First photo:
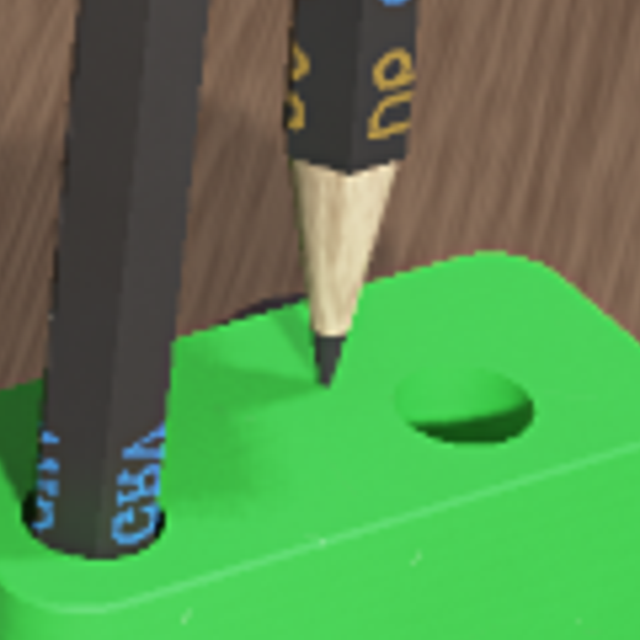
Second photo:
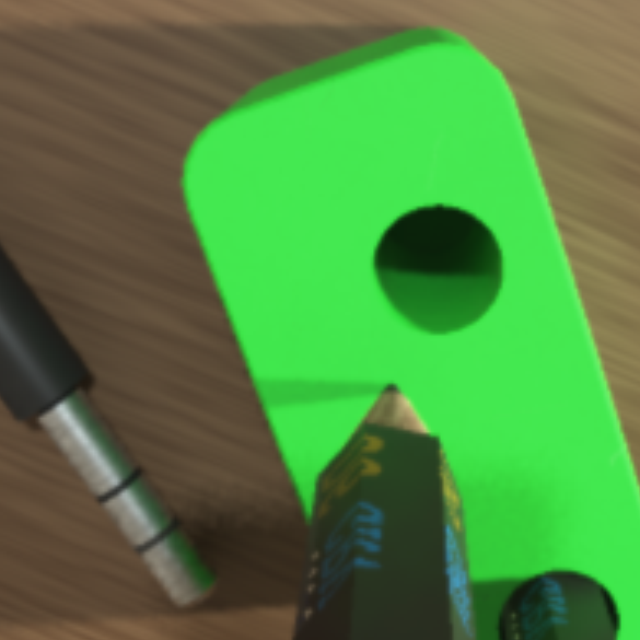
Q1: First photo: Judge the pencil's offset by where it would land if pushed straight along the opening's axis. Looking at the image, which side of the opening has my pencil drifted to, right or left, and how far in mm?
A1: Left, 11 mm
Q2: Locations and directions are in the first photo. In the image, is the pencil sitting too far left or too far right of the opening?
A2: Left
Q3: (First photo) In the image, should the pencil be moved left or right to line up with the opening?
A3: Right
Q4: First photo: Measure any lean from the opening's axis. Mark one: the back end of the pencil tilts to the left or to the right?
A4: left
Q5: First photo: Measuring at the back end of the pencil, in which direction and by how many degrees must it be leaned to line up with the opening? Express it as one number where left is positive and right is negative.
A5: -2°
